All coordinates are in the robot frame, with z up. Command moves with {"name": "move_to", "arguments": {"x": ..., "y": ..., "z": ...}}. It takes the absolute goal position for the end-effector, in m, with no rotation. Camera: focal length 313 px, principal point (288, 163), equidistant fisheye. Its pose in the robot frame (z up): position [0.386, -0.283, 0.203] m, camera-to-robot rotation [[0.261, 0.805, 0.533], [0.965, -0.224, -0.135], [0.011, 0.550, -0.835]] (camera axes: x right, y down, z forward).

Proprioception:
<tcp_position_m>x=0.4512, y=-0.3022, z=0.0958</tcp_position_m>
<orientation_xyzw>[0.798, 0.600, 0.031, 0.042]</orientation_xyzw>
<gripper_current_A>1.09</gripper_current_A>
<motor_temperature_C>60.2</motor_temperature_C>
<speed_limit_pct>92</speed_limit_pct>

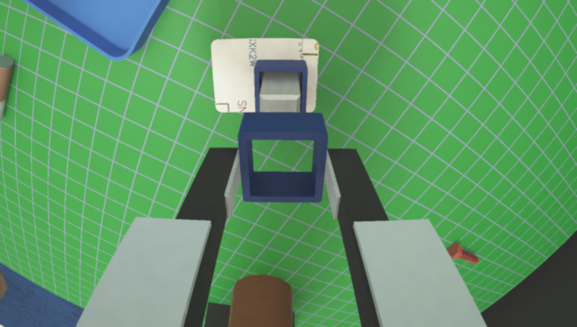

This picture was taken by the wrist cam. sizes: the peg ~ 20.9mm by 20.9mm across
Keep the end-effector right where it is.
{"name": "move_to", "arguments": {"x": 0.4512, "y": -0.3022, "z": 0.0958}}
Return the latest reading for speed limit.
92%
